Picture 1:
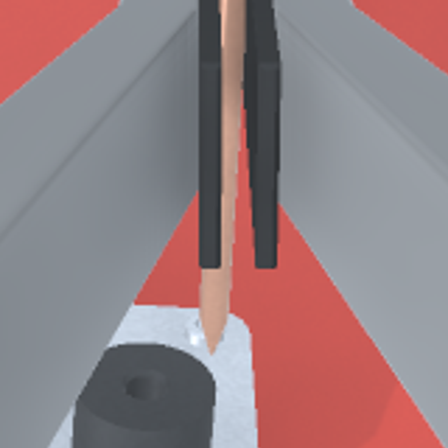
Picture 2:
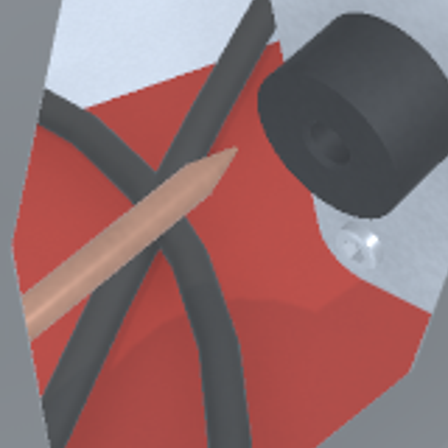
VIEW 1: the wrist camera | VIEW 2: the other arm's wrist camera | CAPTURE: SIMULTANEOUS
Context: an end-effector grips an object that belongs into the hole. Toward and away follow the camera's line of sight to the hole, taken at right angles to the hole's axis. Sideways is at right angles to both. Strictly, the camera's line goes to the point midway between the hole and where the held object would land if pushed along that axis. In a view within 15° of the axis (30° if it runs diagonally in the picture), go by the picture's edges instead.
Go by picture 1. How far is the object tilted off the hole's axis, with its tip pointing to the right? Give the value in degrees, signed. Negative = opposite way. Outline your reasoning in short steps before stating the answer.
Tip at [211, 353]
30 mm back along its center line: [226, 87]
If it were straight, that would be at [235, 76]
The difference has a component of 8.2 px to the left
At about 10.42 px/mm, that's 8.2 / 10.42 = 0.8 mm
Its rear end leans asin(0.8 / 30) = 2° that way, so its tip points to the right
Answer: +2
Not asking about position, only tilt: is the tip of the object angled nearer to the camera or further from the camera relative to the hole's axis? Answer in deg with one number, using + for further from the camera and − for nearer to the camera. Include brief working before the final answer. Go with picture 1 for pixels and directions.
Tip at [211, 353]
30 mm back along its center line: [226, 87]
If it were straight, that would be at [235, 76]
The difference has a component of 10.5 px nearer to the camera
At about 4.16 px/mm, that's 10.5 / 4.16 = 2.5 mm
Its rear end leans asin(2.5 / 30) = 5° that way, so its tip points further from the camera
Answer: +5
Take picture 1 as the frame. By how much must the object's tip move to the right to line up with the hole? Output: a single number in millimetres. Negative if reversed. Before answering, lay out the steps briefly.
Tip at [211, 353], hole at [146, 384]
Gap along the axis ≈ 3.7 mm
Pushed straight in, it lands at [209, 385]
Its miss has a component of 62.8 px to the right
Scale that way ≈ 9.84 px/mm
Offset = 62.8 / 9.84 = 6.4 mm
Answer: -6.4
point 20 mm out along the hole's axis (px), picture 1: [159, 203]
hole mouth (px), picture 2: [326, 146]
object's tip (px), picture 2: [235, 149]
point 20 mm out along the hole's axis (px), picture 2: [147, 309]
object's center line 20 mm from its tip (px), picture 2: [51, 298]
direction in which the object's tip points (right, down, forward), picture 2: [0.55, -0.51, 0.65]
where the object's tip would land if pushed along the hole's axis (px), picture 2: [266, 122]
